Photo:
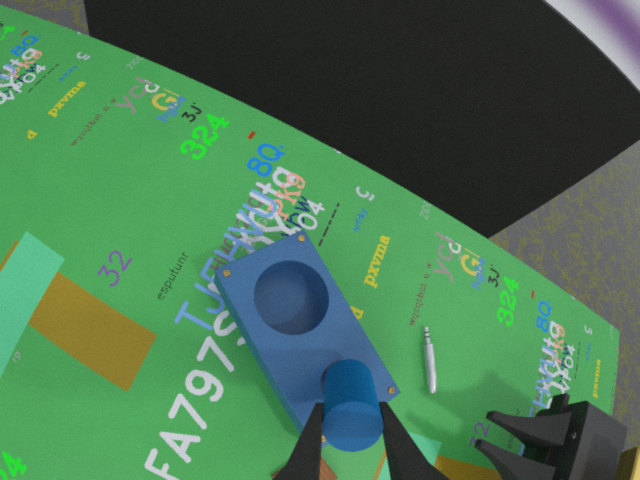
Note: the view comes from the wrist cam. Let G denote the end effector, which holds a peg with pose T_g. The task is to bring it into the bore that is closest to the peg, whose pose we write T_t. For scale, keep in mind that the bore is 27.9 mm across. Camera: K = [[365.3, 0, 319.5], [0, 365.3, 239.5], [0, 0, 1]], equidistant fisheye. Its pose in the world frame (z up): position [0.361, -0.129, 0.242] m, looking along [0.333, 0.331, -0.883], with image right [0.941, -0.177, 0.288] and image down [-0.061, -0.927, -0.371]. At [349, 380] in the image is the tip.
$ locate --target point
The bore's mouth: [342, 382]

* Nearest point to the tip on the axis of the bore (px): [349, 382]
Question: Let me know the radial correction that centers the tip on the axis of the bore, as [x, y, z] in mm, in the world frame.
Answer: [0.1, -1.2, 0.0]
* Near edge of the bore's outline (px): [320, 383]
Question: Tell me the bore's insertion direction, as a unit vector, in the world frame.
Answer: [0.00, 0.00, -1.00]
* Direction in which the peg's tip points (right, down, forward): [0.04, -0.03, 1.00]
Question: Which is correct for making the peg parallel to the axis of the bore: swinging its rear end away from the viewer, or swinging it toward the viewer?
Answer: Away
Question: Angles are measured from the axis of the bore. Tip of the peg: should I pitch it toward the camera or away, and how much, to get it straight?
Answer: Toward, 20°
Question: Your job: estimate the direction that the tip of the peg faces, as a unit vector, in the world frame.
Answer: [0.38, 0.35, -0.86]
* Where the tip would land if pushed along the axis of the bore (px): [342, 380]
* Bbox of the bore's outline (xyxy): [320, 360, 363, 405]
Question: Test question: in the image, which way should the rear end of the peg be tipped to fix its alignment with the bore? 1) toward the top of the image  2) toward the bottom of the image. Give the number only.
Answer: 1
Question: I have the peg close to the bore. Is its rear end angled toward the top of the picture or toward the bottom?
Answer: Bottom
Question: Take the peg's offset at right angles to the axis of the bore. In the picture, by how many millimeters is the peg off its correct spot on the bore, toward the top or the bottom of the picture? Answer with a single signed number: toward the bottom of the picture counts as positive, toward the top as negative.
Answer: -1.1 mm
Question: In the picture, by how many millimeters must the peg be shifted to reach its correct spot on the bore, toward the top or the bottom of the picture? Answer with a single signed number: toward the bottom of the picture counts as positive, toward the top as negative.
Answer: +1.1 mm
